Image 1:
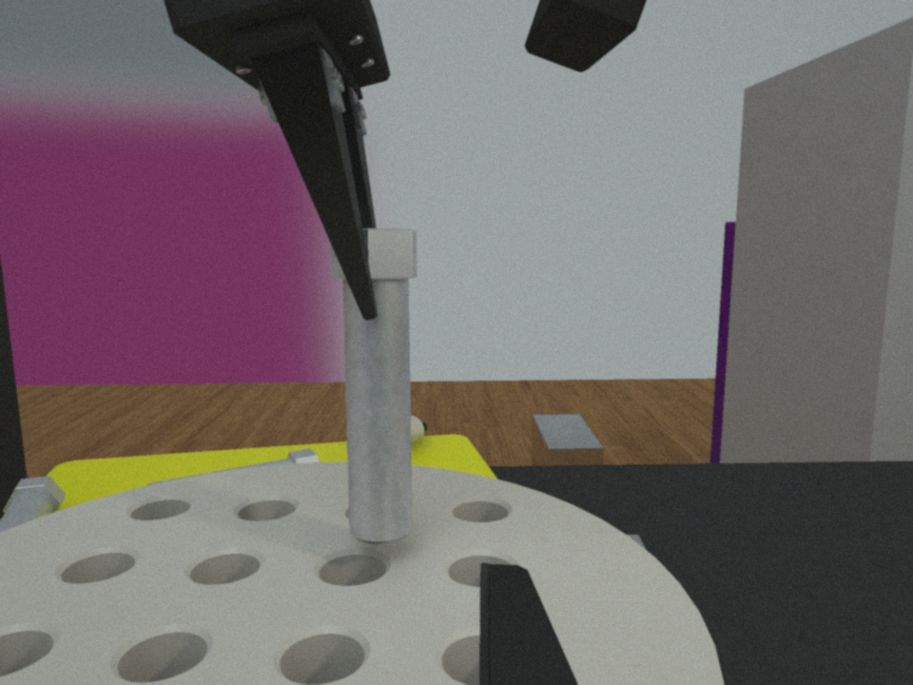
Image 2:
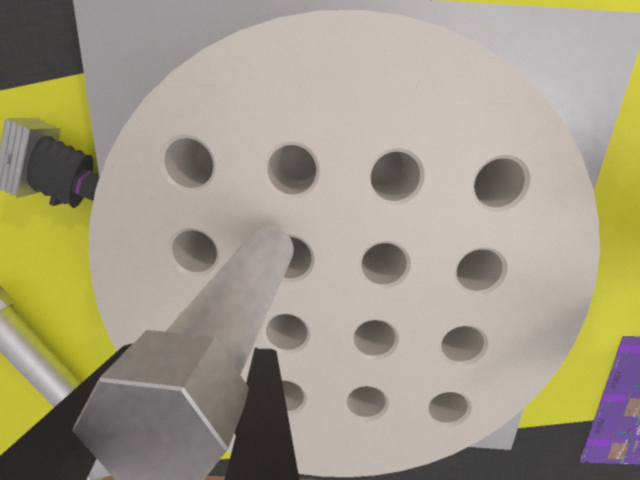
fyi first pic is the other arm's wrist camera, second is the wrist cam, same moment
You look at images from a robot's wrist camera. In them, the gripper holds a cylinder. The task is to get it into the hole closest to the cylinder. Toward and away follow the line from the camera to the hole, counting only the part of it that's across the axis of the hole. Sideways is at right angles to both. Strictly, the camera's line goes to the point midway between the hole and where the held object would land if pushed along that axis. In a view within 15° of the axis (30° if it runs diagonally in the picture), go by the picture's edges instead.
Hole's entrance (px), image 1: (352, 566)
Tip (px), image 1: (381, 533)
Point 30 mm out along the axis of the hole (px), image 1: (350, 491)
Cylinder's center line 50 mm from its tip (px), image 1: (378, 408)
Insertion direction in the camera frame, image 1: [0.00, 0.98, 0.18]
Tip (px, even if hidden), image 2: (270, 247)
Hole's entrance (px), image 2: (288, 259)
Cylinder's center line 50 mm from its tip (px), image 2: (243, 291)
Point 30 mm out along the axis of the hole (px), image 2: (281, 282)
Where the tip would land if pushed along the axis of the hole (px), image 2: (273, 241)
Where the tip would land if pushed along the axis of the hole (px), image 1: (381, 555)

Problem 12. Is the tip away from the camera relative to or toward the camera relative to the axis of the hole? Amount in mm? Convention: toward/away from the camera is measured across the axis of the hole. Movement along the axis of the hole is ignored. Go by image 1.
Away, 7 mm

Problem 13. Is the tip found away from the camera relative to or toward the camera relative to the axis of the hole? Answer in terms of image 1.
Away

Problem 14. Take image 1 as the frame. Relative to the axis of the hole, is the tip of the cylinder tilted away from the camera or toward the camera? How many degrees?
Toward, 3°

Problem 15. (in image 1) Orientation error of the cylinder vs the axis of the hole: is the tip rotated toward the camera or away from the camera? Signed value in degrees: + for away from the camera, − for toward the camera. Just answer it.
-3

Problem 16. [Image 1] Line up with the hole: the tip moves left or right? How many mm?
Left, 11 mm
